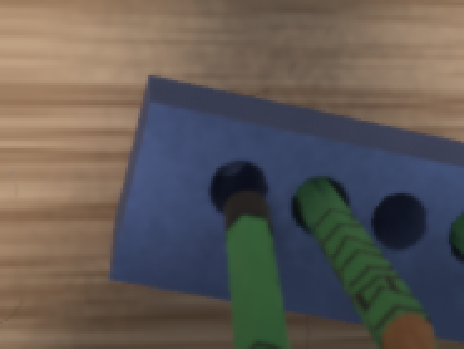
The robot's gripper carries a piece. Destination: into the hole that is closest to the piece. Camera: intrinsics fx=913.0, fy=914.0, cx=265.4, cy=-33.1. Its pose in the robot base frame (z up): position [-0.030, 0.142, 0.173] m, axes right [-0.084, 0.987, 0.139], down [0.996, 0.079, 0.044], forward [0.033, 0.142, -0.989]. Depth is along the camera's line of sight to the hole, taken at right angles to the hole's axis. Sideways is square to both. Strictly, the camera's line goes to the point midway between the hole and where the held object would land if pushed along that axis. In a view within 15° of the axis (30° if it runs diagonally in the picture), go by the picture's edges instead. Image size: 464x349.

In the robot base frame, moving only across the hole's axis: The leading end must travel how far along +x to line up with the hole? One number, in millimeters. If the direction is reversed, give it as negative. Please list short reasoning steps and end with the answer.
Move right ≈ 0.0 mm, along [-0.43, 0.90, 0.00]
Move to the far side ≈ -0.6 mm, along [0.90, 0.43, 0.00]
x: 0.0 × -0.43 + -0.6 × 0.9 = -0.5 mm
Answer: -0.5
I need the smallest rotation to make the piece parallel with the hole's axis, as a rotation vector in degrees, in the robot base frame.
[-3, -10, 0]
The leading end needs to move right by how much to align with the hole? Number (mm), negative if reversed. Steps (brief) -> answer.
Leading end at (246, 208), hole at (239, 190)
Gap along the axis ≈ 7.6 mm
Pushed straight in, it lands at (240, 194)
Its miss has a component of 0.2 px right
Scale that way ≈ 6.22 px/mm
Offset = 0.2 / 6.22 = 0.0 mm
Answer: 0.0
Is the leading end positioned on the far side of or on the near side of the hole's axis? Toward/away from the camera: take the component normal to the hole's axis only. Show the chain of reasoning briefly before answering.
Leading end at (246, 208), hole at (239, 190)
Gap along the axis ≈ 7.6 mm
Pushed straight in, it lands at (240, 194)
Its miss has a component of 3.8 px to the far side
Scale that way ≈ 6.04 px/mm
Offset = 3.8 / 6.04 = 0.6 mm
Answer: Far side
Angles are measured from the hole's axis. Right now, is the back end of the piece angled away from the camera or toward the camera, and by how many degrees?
Away from the camera, 8 degrees
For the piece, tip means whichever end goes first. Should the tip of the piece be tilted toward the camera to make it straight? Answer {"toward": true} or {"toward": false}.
{"toward": false}
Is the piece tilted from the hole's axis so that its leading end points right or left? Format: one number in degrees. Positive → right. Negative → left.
+7
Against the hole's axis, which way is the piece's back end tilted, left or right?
Left
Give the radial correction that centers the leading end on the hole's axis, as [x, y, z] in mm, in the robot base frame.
[-0.6, -0.3, 0.0]
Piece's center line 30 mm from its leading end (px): (260, 326)
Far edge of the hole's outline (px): (249, 217)
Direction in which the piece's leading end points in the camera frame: [-0.08, -0.22, 0.97]
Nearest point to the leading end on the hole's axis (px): (244, 204)
